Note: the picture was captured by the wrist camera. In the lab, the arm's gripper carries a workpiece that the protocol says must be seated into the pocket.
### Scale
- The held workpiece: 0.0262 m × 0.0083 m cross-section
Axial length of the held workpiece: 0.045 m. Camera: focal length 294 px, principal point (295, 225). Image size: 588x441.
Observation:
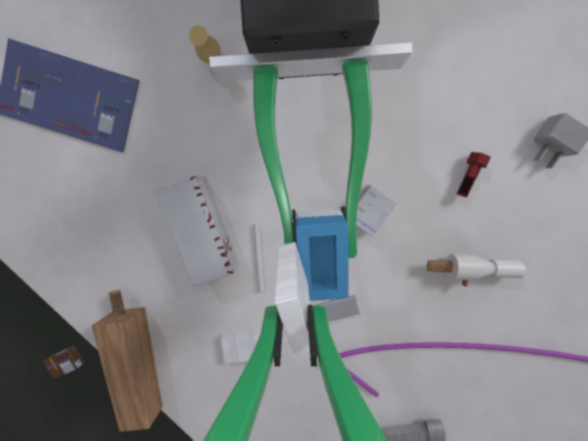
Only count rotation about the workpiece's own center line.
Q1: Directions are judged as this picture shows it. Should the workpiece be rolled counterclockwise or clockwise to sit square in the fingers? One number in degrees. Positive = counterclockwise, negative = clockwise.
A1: -15
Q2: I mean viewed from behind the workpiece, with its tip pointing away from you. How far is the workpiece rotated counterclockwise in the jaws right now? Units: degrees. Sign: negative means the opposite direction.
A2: +15
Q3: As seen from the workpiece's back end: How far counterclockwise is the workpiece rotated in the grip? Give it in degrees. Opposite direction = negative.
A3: +15
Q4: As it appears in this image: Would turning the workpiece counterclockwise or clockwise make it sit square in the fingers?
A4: clockwise
